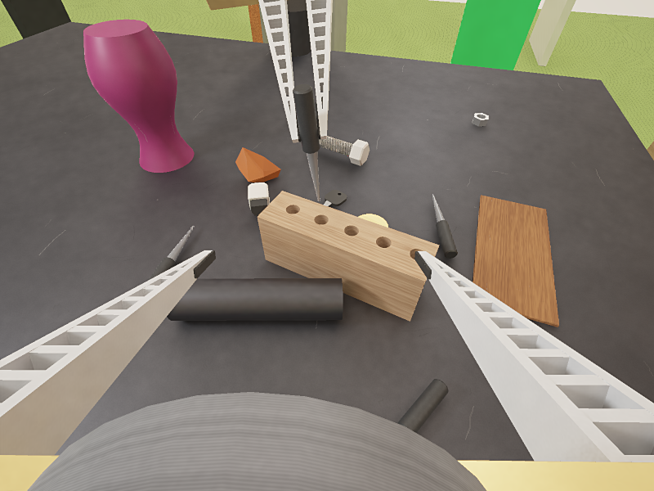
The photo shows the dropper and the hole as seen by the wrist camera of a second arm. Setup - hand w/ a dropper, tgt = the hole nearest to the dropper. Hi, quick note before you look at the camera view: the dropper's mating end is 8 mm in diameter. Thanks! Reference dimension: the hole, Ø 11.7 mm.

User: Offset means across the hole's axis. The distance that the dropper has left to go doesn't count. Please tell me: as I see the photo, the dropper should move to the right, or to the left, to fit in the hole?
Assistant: To the right

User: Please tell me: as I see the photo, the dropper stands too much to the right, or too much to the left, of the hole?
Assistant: Too much to the left

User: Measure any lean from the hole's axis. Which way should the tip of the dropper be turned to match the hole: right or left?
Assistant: Left

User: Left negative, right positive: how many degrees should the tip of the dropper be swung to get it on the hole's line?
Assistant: -6°

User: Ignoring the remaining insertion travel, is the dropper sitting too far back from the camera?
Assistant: Yes.

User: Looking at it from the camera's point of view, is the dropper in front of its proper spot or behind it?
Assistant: behind
